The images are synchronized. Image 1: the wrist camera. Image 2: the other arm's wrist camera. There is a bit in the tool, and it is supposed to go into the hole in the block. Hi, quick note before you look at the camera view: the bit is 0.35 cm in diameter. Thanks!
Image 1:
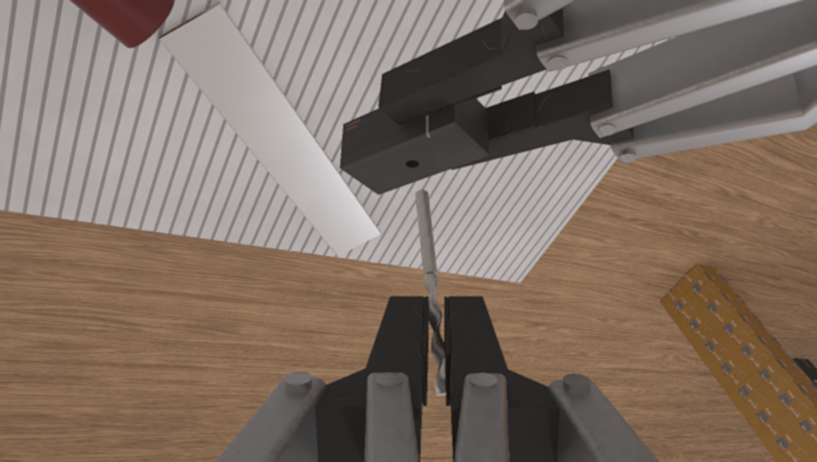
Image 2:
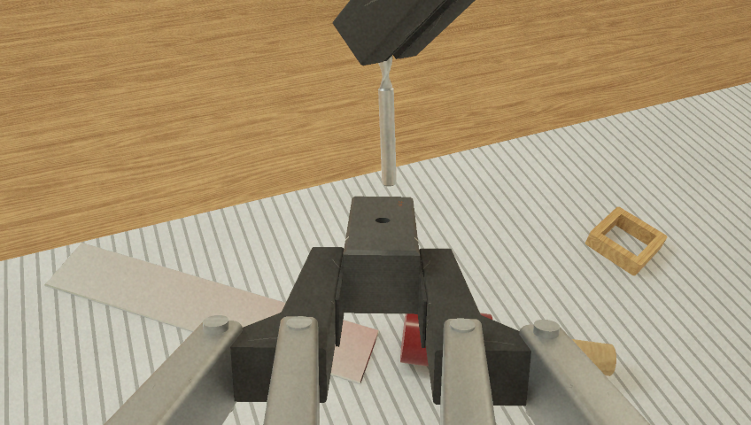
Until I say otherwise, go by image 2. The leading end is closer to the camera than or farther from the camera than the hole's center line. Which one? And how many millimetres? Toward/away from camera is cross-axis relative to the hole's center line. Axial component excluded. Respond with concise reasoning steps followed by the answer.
Image 2: leading end at (389, 184), hole at (382, 220)
Image 1: leading end at (421, 192), hole at (412, 164)
Let g be the gap along the axis, d the offset away from image 2's camera, and s the offset to the right in image 2
s ≈ 1.5 mm
In image 2 it looks 8.8 mm out along the axis: 0.93 g + 0.38 d = 8.8
In image 1 it looks 2.5 mm across the axis (right is positive): -0.81 d - 0.58 s = 2.5
Solving: g = 11.2 mm, d = -4.2 mm
Final answer: closer, 4.2 mm
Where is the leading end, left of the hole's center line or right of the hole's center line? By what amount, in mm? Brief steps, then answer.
Leading end at (389, 184), hole at (382, 220)
Gap along the axis ≈ 11.2 mm
Pushed straight in, it lands at (388, 226)
Its miss has a component of 6.1 px right
Scale that way ≈ 3.99 px/mm
Offset = 6.1 / 3.99 = 1.5 mm
Final answer: right, 1.5 mm
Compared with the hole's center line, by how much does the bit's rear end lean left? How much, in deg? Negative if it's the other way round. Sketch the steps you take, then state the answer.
Leading end at (389, 184)
20 mm back along its center line: (386, 103)
If it were straight, that would be at (390, 101)
The difference has a component of 4.2 px left
At about 4.4 px/mm, that's 4.2 / 4.4 = 1.0 mm
Its rear end leans asin(1.0 / 20) = 3° that way, so its leading end points right
Final answer: 3
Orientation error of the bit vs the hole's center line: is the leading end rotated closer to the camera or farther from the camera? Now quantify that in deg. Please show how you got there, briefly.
If it were straight, the bit would be seen about 71° from end-on
It's seen about 66° from end-on
Its rear end leans 71 - 66 = 5° closer to the camera, so its leading end points farther from the camera
Final answer: farther, 5°
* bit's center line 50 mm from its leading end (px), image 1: (442, 383)
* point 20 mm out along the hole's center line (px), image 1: (411, 229)
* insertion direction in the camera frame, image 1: [0.02, -0.89, 0.46]
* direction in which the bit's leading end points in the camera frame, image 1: [-0.08, -0.88, 0.47]
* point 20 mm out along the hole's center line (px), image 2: (383, 143)
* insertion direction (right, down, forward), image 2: [-0.01, 0.93, 0.36]
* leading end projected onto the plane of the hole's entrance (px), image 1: (422, 156)
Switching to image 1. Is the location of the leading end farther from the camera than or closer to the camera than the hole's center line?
closer
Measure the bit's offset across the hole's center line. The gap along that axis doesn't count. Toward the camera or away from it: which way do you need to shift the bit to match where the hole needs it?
Away
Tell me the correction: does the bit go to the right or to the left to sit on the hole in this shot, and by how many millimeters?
To the left, 2.6 millimeters
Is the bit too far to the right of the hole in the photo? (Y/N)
Y
